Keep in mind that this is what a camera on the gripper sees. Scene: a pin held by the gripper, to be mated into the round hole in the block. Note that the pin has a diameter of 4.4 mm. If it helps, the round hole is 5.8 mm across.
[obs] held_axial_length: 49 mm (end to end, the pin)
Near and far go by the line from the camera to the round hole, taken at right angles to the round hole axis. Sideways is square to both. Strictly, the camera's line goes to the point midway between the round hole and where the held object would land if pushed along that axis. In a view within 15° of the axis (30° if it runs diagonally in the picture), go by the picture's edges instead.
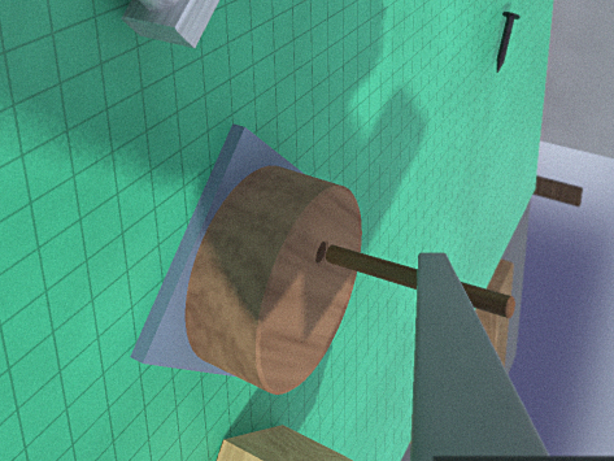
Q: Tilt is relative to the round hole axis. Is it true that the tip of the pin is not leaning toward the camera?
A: Yes
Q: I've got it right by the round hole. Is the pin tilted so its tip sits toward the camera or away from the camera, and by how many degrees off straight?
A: Tip away from the camera, 15°
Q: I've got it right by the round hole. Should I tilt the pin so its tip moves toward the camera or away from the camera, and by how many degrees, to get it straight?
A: Tip toward the camera, 15°
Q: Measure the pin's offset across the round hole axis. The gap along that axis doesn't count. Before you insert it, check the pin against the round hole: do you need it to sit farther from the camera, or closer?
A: Farther
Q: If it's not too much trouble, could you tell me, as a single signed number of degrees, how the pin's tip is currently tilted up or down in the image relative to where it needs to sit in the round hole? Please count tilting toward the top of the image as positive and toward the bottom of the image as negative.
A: -2°
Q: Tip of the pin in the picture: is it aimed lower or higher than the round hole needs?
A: lower
